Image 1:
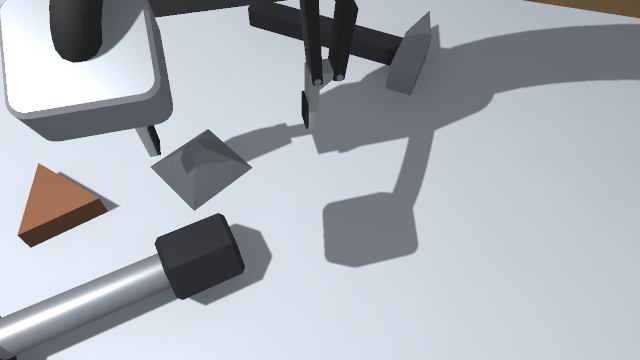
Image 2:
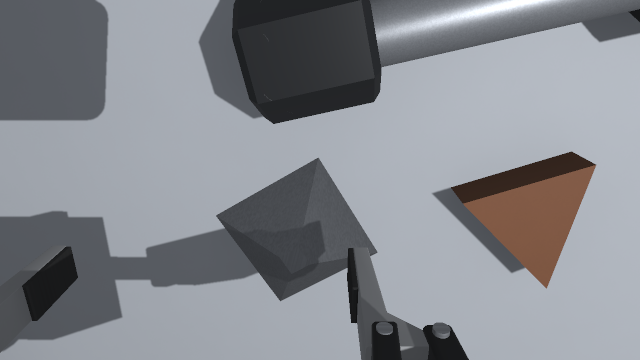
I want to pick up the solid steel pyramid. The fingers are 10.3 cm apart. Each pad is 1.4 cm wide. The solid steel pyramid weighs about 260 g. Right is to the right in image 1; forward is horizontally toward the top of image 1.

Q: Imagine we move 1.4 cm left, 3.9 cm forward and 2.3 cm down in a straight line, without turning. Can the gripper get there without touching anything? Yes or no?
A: Yes
